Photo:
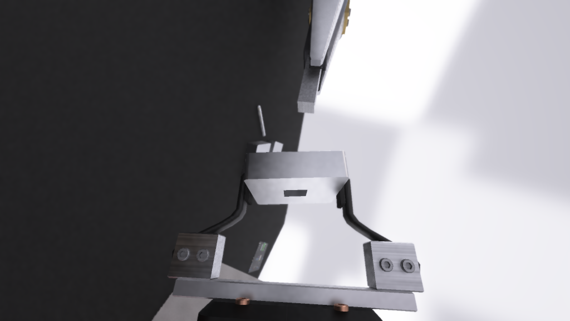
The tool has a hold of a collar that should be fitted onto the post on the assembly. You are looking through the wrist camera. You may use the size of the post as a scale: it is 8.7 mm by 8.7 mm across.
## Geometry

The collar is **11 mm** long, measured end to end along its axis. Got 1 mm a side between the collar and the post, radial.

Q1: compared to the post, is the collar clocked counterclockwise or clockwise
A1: clockwise

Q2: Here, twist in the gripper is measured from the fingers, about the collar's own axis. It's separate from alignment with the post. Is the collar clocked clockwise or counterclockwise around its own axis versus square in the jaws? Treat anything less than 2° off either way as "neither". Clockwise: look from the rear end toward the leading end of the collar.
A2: neither

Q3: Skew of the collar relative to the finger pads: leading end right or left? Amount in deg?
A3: left, 3.8°

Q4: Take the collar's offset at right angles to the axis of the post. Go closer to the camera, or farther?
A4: Closer.

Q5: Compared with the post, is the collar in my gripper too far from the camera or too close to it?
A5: It's too far from the camera.

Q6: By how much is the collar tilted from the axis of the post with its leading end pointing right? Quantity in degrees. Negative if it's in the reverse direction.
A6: -12.3

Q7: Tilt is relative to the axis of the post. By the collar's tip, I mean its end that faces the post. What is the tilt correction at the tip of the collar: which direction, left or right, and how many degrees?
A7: Right, 12.3°

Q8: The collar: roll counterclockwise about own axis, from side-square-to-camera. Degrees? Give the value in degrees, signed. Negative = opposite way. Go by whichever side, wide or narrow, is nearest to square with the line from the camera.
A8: -2.0

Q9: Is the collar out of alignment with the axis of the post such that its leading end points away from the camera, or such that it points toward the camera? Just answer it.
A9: away

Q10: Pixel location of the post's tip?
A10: (305, 107)

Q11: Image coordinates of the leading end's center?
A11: (294, 170)

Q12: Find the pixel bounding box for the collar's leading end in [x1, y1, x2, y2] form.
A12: [245, 149, 345, 184]

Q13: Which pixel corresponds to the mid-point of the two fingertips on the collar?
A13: (294, 176)

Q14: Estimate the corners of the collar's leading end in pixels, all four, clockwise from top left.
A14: (245, 152), (345, 149), (328, 183), (258, 184)

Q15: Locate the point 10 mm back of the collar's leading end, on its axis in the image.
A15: (295, 190)

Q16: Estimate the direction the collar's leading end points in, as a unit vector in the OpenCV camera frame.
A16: [-0.02, -0.90, 0.43]

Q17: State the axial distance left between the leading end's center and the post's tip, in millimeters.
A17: 33.8 mm

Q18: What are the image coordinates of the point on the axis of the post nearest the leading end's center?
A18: (294, 165)

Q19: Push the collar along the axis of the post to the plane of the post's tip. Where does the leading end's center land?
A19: (305, 114)
